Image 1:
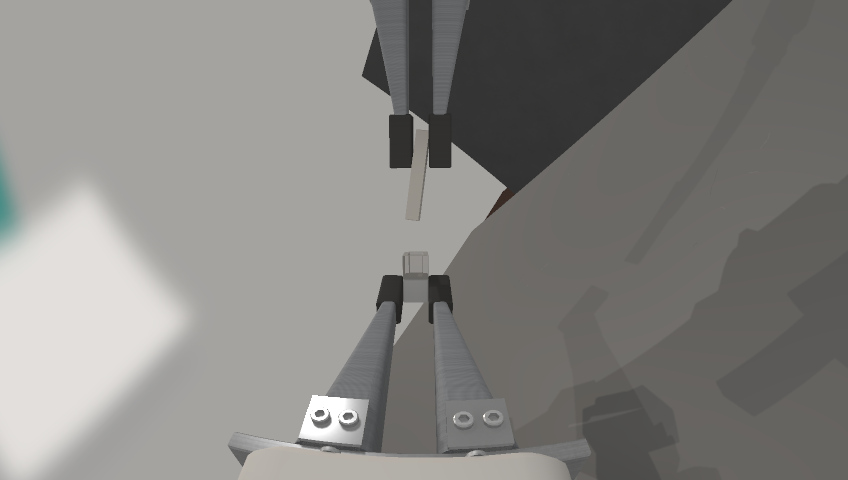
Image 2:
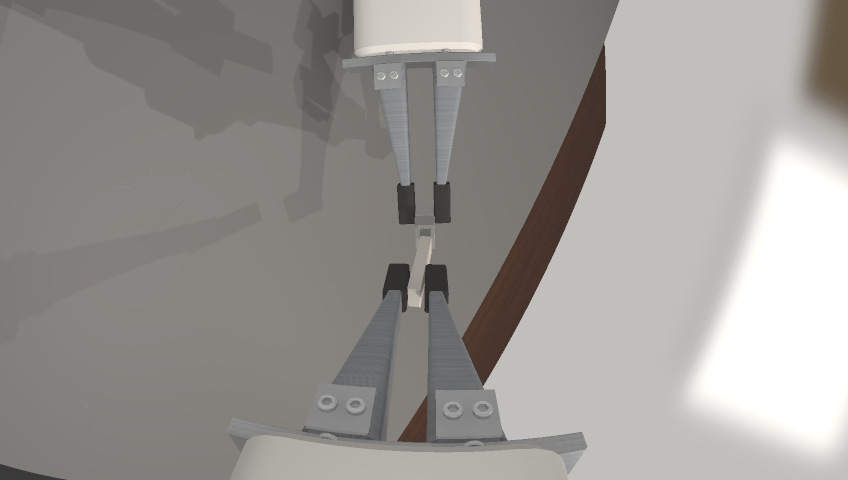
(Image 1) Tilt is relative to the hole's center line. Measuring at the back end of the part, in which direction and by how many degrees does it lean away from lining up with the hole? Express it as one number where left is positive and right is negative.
-7°

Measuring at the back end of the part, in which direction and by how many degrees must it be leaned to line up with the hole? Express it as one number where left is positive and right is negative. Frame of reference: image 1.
+7°

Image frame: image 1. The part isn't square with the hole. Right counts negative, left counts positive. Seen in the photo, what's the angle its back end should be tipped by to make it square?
7°

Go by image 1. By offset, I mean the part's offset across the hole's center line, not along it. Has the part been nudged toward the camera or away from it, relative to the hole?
Toward it

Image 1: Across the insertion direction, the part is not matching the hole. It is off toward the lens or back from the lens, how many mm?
Toward the lens, 6.9 mm.

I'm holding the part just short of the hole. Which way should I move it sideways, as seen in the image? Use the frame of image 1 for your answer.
Right.

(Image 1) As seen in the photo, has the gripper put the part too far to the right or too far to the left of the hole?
It has put it too far to the left.
